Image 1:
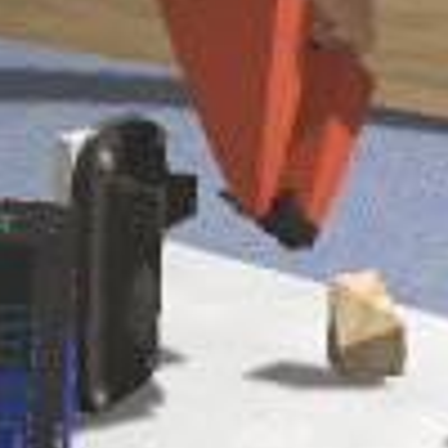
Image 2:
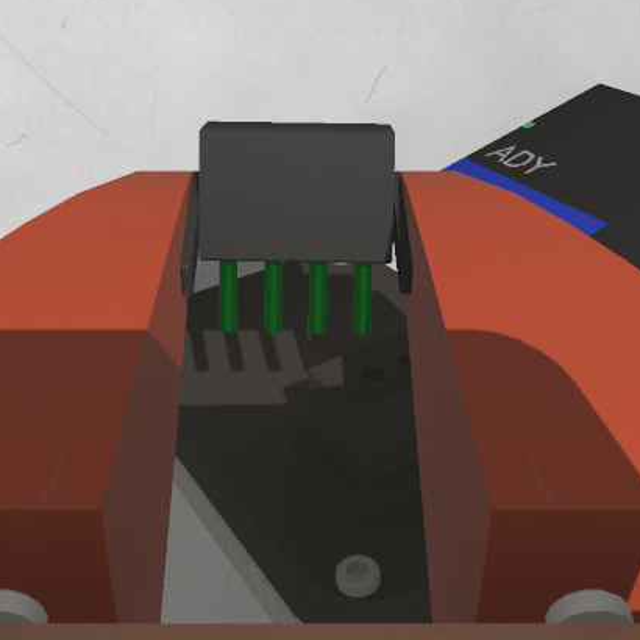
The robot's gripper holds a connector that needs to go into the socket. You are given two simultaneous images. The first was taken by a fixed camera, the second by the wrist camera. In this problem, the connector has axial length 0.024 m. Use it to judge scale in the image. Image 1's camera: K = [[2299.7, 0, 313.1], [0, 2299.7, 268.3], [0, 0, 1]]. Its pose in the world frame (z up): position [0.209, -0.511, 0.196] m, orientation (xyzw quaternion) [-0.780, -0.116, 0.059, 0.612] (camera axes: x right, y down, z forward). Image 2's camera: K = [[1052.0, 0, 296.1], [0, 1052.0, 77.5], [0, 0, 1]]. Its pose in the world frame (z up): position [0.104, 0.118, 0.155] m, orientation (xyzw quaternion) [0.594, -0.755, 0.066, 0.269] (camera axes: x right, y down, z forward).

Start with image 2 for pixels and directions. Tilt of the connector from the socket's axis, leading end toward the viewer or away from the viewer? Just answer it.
Toward

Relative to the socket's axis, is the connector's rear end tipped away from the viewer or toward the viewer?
Away

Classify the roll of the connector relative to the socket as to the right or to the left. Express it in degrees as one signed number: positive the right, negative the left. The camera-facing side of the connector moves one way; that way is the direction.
-30

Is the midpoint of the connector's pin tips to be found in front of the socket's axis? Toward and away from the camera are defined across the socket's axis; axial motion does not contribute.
Yes

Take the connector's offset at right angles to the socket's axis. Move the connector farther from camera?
Yes
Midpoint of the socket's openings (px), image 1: (178, 204)
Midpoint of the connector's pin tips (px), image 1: (229, 201)
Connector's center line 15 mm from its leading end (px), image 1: (276, 217)
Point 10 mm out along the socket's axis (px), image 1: (213, 209)
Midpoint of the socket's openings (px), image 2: (425, 351)
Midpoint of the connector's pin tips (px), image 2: (295, 331)
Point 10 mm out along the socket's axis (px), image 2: (421, 277)
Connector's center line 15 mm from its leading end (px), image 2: (296, 200)
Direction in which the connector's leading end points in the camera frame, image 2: [-0.01, 1.00, 0.08]
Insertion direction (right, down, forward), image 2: [0.08, 0.95, 0.30]
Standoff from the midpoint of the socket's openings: 8 mm
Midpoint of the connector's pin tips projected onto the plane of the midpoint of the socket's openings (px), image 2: (300, 393)
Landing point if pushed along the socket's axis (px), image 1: (201, 198)
